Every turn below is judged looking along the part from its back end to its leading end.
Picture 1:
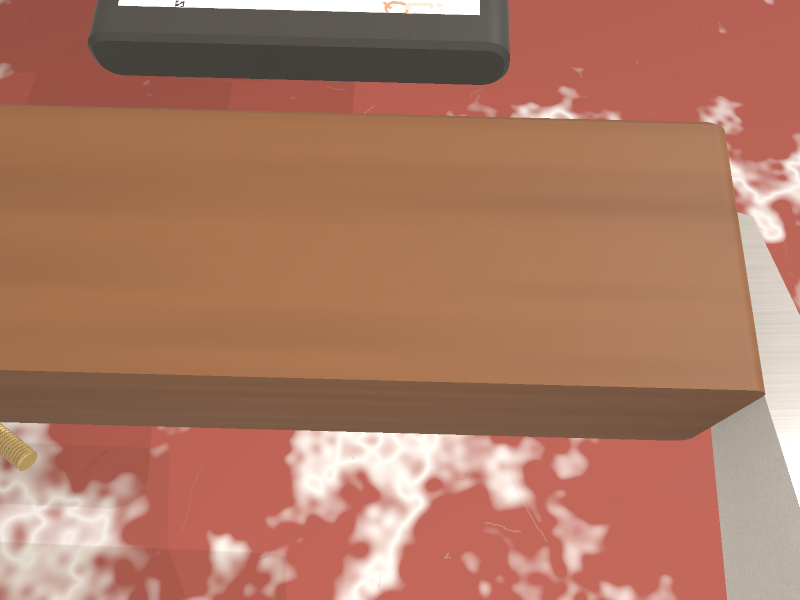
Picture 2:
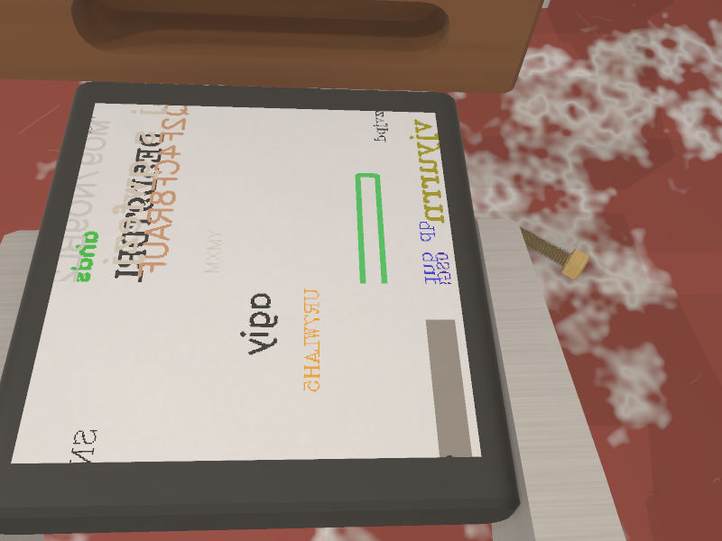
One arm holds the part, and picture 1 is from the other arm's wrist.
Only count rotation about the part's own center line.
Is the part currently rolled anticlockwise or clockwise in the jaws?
clockwise
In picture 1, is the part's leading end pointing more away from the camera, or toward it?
toward
